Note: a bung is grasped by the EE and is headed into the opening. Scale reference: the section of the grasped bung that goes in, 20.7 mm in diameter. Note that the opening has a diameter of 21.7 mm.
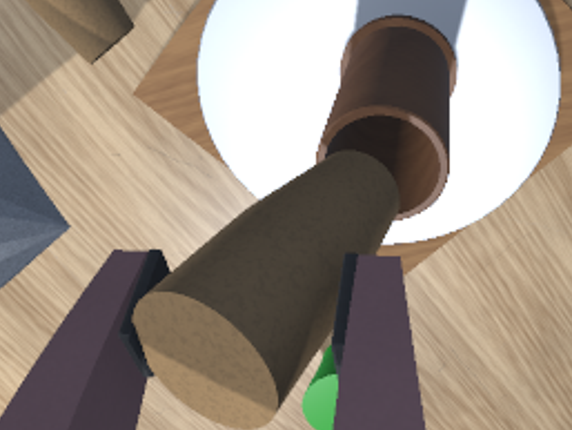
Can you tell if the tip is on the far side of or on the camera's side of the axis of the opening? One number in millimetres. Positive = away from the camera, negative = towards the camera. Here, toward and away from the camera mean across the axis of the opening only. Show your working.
Tip at (357, 192), opening at (382, 167)
Gap along the axis ≈ 10.9 mm
Pushed straight in, it lands at (364, 160)
Its miss has a component of 3.6 px towards the camera
Scale that way ≈ 4.65 px/mm
Offset = 3.6 / 4.65 = 0.8 mm
Answer: -0.8

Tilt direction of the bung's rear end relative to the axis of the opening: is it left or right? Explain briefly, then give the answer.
Tip at (357, 192)
30 mm back along its center line: (264, 293)
If it were straight, that would be at (333, 311)
The difference has a component of 71.5 px left
At about 7.29 px/mm, that's 71.5 / 7.29 = 9.8 mm
Its rear end leans asin(9.8 / 30) = 19° that way, so its tip points right
Answer: Left

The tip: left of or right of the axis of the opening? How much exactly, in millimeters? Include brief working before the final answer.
Tip at (357, 192), opening at (382, 167)
Gap along the axis ≈ 10.9 mm
Pushed straight in, it lands at (364, 160)
Its miss has a component of 18.8 px left
Scale that way ≈ 5.39 px/mm
Offset = 18.8 / 5.39 = 3.5 mm
Answer: Left, 3.5 mm

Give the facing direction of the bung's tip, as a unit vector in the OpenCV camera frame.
[0.34, -0.55, 0.76]

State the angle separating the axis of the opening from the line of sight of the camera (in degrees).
31°

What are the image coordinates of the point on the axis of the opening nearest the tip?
(376, 199)
